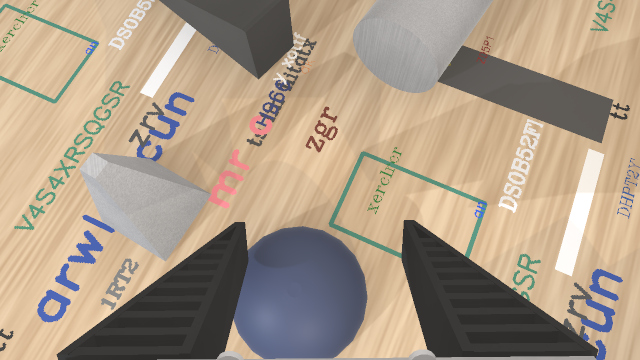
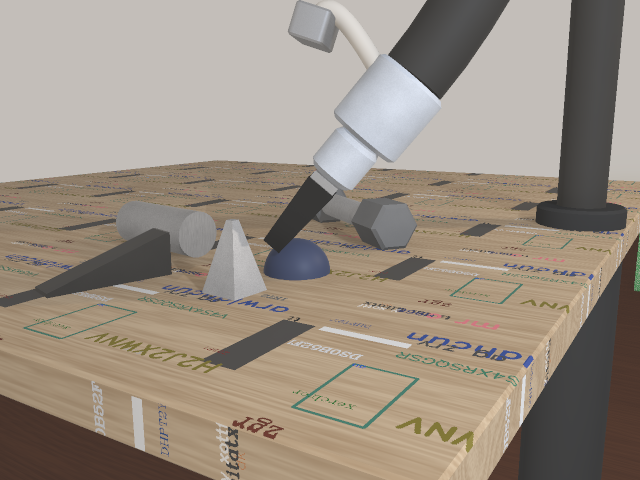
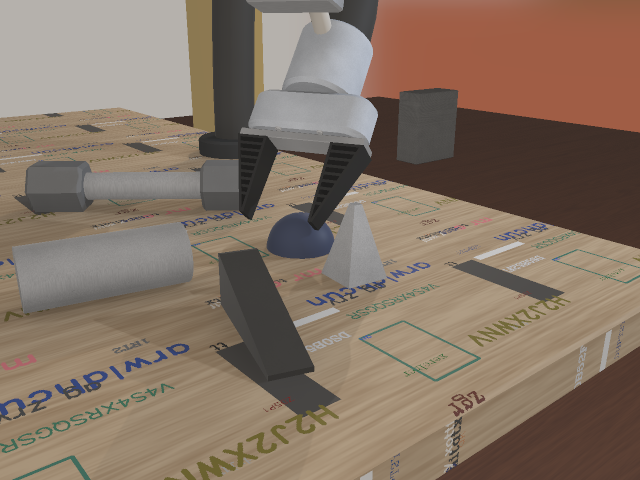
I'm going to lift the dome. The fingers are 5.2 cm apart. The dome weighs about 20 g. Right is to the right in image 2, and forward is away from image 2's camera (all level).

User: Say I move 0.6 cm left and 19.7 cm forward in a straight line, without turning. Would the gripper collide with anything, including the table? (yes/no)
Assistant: yes
